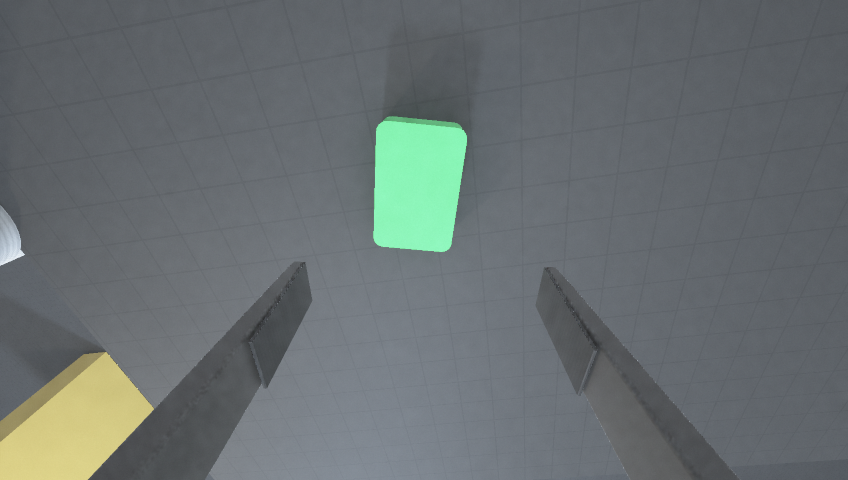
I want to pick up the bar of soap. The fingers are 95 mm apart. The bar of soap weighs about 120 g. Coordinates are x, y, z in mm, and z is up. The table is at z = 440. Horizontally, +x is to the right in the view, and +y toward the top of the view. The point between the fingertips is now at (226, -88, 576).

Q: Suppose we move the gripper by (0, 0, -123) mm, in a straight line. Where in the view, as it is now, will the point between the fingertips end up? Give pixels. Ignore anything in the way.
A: (426, 189)

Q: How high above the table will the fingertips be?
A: 13 mm

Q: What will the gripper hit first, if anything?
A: Nothing

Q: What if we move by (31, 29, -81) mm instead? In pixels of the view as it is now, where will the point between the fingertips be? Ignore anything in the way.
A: (478, 165)

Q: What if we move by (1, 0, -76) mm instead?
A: (426, 213)
